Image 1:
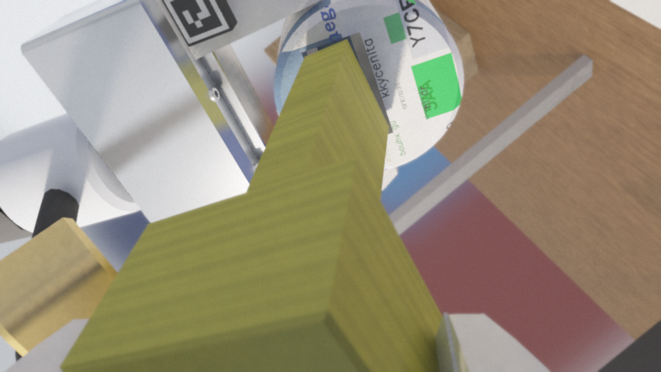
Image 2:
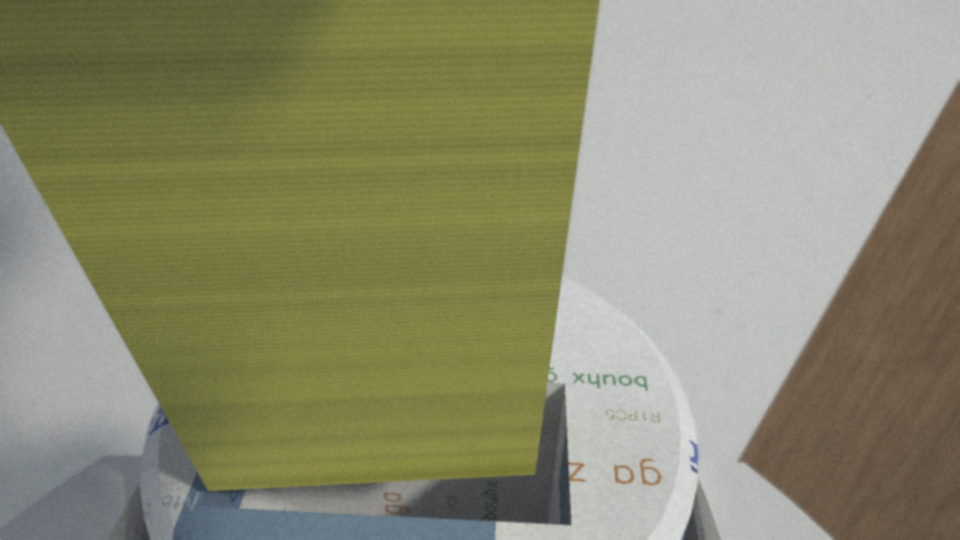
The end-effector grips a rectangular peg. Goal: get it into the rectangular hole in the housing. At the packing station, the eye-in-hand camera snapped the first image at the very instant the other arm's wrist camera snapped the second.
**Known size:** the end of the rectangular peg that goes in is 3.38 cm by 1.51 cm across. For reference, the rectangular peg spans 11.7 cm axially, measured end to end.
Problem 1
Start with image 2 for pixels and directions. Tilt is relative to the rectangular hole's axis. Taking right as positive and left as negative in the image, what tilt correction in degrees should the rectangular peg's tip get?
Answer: -2.1°
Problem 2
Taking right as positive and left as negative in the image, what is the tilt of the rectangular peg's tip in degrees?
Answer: 2.1°
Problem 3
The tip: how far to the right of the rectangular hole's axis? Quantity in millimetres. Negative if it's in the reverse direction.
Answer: -2.2
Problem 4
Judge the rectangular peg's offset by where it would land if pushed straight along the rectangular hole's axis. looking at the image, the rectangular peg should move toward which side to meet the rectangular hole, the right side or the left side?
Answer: the right side
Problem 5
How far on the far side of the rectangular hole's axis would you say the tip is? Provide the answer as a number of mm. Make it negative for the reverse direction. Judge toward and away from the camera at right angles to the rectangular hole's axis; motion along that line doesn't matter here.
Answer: 0.5
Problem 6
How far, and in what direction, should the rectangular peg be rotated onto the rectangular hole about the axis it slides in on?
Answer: 6.2 degrees clockwise
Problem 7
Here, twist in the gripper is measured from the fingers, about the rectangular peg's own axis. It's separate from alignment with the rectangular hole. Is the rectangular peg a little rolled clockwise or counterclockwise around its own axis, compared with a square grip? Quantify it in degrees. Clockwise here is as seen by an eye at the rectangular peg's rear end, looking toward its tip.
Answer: counterclockwise, 27.1°
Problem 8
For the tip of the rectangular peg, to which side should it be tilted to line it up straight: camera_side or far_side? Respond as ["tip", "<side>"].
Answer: ["tip", "camera_side"]
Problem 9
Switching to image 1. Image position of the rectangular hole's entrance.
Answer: x=349, y=94
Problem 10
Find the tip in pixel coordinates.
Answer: x=348, y=92
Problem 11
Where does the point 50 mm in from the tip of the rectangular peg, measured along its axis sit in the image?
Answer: x=325, y=183
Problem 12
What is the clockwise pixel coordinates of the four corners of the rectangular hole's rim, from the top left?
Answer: x=301, y=52, x=359, y=31, x=393, y=132, x=340, y=149
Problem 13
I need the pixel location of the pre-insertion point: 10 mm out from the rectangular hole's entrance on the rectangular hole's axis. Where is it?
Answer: x=351, y=107
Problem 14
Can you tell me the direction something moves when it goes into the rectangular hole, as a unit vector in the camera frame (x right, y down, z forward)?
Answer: [-0.03, -0.56, 0.83]
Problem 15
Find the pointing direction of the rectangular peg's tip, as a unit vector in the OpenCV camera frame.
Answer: [0.14, -0.61, 0.78]
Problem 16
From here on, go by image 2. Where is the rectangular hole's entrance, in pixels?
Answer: x=397, y=439
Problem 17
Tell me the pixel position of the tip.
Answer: x=375, y=418
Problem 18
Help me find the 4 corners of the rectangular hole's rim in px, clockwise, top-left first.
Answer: x=252, y=367, x=565, y=383, x=571, y=525, x=199, y=506
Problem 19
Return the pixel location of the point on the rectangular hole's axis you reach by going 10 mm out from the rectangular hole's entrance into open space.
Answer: x=393, y=378
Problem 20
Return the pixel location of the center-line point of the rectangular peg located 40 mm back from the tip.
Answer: x=325, y=132
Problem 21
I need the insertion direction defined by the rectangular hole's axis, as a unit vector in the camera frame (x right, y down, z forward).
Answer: [-0.03, 0.78, 0.63]
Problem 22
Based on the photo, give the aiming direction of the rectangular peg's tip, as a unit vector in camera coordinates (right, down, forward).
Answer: [-0.02, 0.66, 0.76]
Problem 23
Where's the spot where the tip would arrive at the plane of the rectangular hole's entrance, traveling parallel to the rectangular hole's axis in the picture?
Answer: x=377, y=438
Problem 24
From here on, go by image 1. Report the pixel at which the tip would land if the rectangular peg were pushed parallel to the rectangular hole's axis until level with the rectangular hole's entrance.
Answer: x=347, y=88
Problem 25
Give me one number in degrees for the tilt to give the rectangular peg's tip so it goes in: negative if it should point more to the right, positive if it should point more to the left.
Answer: +10.1°
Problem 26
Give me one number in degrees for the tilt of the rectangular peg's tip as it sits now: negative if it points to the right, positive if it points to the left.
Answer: -10.1°
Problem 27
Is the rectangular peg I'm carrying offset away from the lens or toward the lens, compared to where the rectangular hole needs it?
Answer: It's offset toward the lens.
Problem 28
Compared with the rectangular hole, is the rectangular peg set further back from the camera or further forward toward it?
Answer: Further forward
